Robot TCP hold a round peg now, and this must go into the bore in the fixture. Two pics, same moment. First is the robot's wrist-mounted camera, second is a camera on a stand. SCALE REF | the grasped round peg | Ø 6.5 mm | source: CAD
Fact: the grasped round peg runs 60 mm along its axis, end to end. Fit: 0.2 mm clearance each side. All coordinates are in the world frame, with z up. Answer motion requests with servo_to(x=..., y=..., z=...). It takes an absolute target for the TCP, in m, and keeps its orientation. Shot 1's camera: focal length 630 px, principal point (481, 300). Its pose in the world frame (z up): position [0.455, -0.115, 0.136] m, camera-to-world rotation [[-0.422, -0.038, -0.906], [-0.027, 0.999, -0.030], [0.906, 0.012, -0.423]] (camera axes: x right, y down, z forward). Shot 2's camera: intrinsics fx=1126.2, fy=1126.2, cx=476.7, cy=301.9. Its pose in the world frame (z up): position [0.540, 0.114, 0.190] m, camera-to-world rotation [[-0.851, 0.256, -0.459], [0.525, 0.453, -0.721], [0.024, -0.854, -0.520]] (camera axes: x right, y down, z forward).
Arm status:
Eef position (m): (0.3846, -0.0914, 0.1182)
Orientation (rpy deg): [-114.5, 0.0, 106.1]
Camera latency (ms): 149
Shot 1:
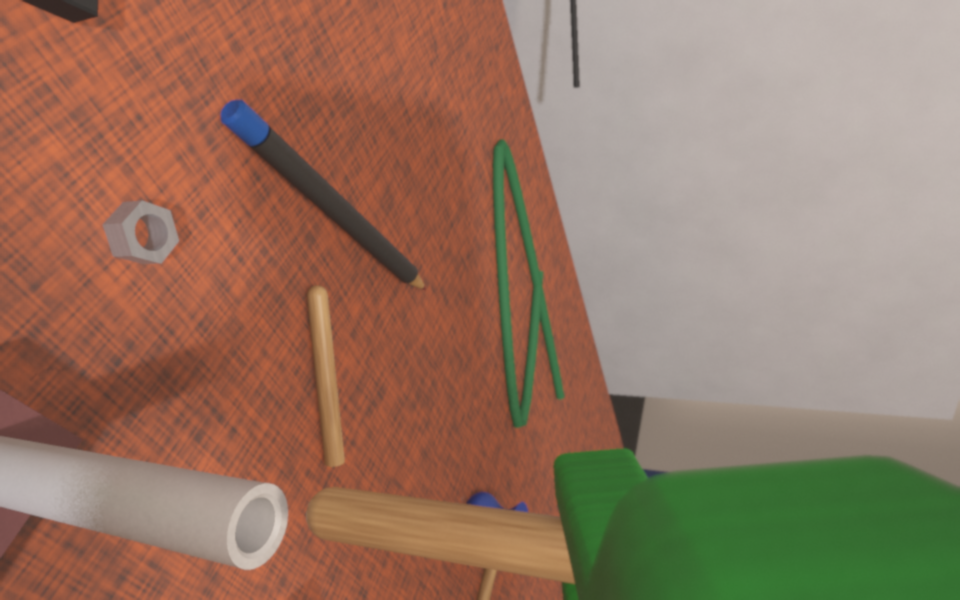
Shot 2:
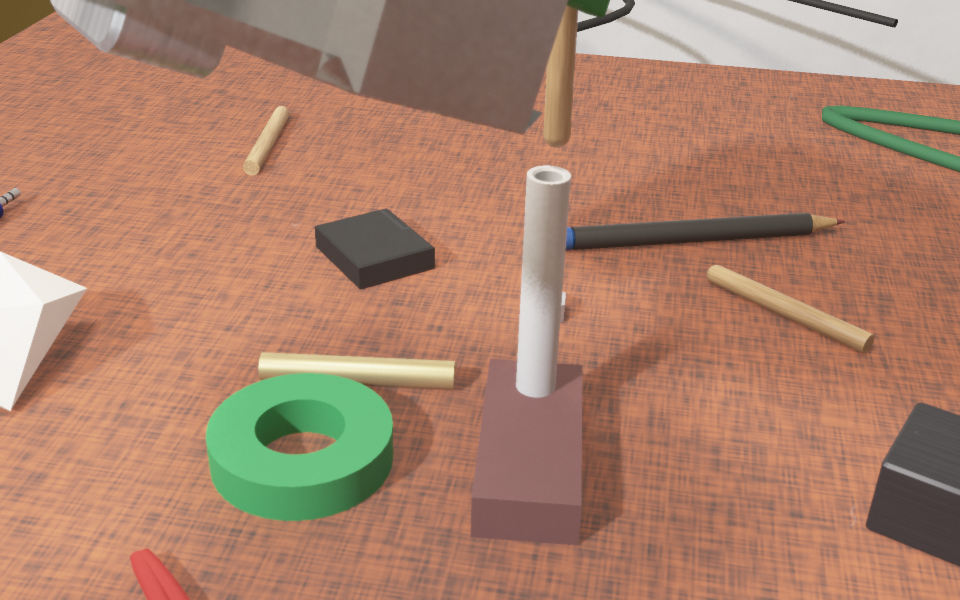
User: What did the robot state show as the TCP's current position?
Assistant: (0.3846, -0.0914, 0.1182)

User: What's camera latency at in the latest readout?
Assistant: 149 ms

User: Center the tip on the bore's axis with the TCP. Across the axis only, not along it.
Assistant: servo_to(x=0.3878, y=-0.0893, z=0.1182)
